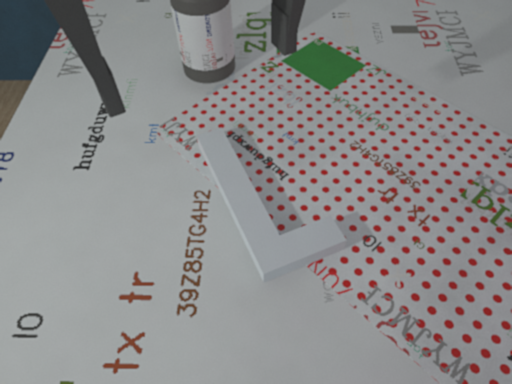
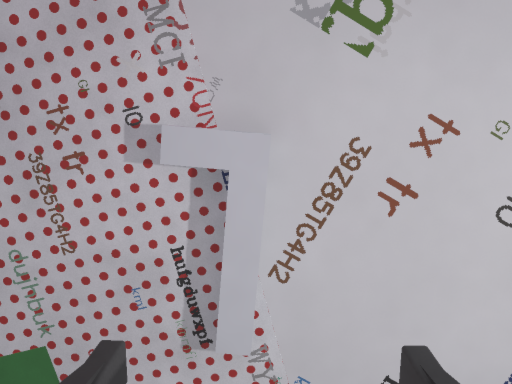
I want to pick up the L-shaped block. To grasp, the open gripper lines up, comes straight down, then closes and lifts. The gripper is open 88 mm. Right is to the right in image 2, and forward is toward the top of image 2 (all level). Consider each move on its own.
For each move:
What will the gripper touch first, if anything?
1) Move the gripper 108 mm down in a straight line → Nothing
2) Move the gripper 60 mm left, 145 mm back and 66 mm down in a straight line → Nothing
